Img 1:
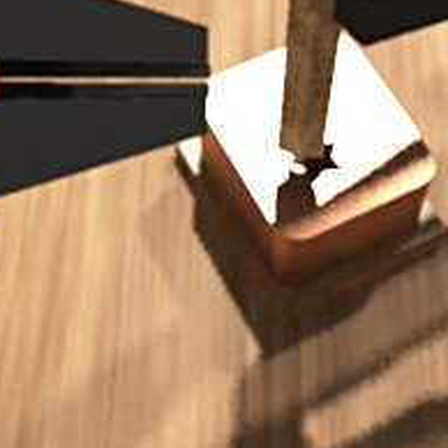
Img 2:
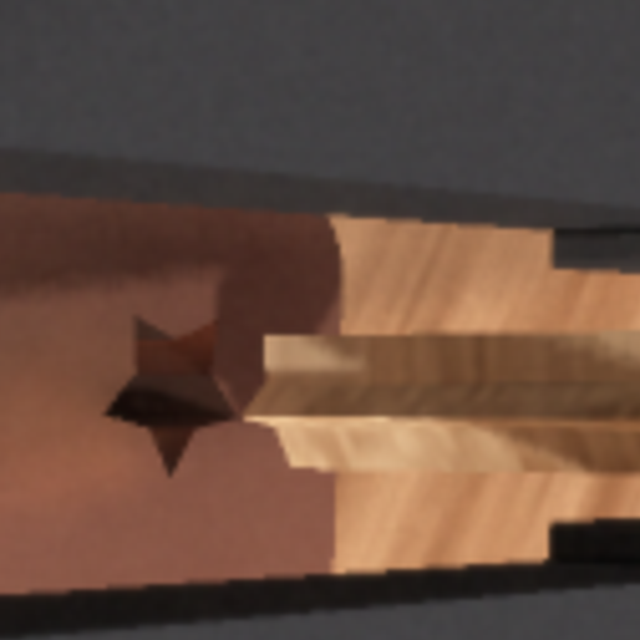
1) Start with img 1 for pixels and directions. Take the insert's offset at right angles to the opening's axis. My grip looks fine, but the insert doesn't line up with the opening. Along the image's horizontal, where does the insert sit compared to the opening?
To the left of it.
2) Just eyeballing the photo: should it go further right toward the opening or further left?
It should go further right.
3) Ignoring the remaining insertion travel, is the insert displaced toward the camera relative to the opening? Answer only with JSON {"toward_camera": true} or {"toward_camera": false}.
{"toward_camera": true}
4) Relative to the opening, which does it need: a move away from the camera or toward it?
away
